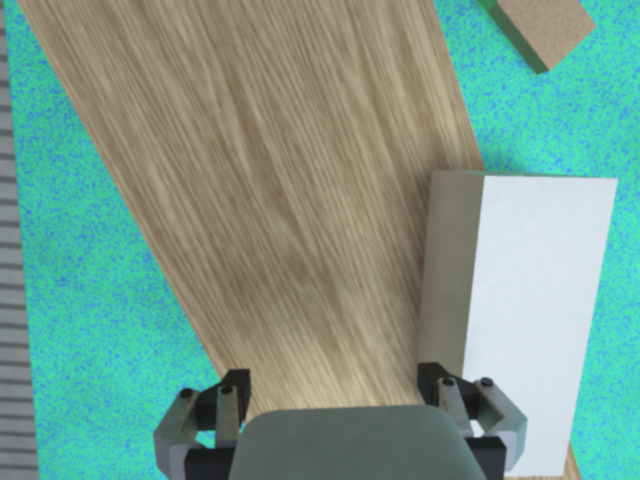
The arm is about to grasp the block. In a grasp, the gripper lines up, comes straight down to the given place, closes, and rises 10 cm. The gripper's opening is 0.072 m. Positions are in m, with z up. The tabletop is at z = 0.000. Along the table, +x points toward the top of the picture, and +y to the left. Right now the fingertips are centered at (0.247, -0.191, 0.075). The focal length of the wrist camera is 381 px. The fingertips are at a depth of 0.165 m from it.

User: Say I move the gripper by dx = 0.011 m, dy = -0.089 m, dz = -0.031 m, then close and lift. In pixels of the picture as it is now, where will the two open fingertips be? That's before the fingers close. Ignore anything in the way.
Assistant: (433, 322) and (570, 318)

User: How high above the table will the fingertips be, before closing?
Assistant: 0.044 m

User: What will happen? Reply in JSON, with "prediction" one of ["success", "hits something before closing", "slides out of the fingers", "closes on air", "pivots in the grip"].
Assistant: {"prediction": "success"}
